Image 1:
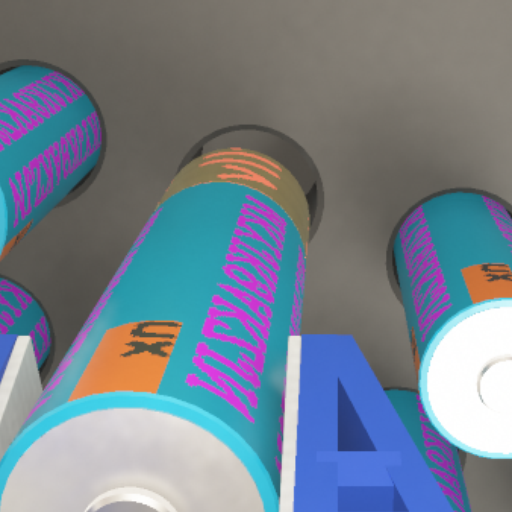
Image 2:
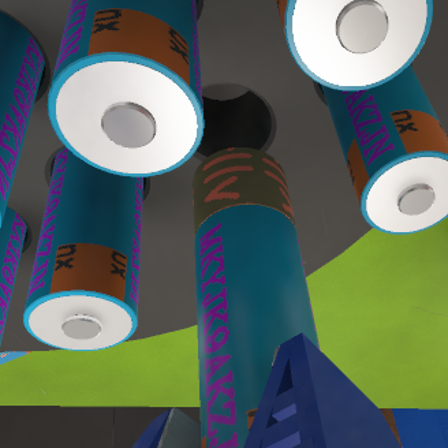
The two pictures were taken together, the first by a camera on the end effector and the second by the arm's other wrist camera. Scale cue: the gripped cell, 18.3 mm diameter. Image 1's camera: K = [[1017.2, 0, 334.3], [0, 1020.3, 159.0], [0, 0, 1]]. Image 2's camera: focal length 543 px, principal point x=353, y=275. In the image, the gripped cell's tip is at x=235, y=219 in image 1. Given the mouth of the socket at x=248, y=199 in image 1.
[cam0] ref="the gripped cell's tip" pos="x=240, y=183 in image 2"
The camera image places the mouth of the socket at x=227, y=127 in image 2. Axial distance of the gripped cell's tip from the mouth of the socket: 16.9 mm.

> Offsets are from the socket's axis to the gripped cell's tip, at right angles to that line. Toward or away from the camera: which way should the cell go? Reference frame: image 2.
Toward the camera
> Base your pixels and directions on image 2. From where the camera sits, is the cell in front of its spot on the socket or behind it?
behind
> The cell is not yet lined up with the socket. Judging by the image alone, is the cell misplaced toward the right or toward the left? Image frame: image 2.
Toward the right
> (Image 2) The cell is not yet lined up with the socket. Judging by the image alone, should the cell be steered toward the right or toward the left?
Toward the left
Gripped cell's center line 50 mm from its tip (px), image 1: x=171, y=413
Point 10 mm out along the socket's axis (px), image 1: x=241, y=219
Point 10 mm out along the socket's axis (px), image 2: x=230, y=156
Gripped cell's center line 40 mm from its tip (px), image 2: x=260, y=353
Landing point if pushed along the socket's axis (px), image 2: x=234, y=133
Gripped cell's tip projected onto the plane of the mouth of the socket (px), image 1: x=247, y=185
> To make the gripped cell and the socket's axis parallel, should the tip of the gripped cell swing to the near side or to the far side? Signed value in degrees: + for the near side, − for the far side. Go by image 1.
-1
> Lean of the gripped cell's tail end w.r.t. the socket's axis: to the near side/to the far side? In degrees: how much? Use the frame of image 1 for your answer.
Far side, 1 degree
